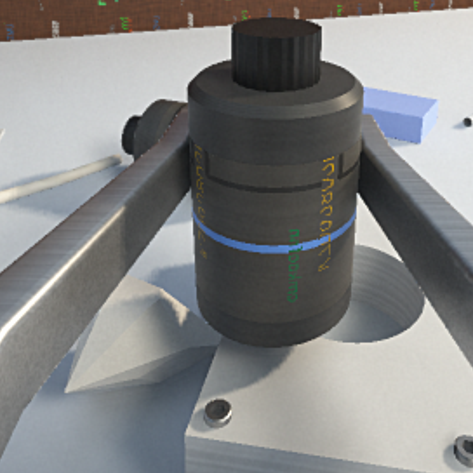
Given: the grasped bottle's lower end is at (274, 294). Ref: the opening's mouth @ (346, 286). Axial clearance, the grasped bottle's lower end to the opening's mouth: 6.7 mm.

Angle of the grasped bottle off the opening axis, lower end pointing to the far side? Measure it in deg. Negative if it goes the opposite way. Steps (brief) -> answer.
If it were straight, the grasped bottle would be seen about 52° from end-on
It's seen about 50° from end-on
Its upper end leans 52 - 50 = 2° to the near side, so its lower end points to the far side
Final answer: 2
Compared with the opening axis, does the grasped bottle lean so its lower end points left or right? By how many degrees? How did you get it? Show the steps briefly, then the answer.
Lower end at (274, 294)
50 mm back along its center line: (275, 122)
If it were straight, that would be at (280, 119)
The difference has a component of 3.3 px left
At about 4.13 px/mm, that's 3.3 / 4.13 = 0.8 mm
Its upper end leans asin(0.8 / 50) = 1° that way, so its lower end points right
Final answer: 1 degree right
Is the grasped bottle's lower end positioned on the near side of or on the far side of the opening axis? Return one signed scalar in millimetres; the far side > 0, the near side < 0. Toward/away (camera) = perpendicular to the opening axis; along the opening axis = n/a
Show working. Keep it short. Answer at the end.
Lower end at (274, 294), opening at (346, 286)
Gap along the axis ≈ 6.7 mm
Pushed straight in, it lands at (273, 314)
Its miss has a component of 33.9 px to the near side
Scale that way ≈ 2.34 px/mm
Offset = 33.9 / 2.34 = 14.5 mm
Final answer: -14.5
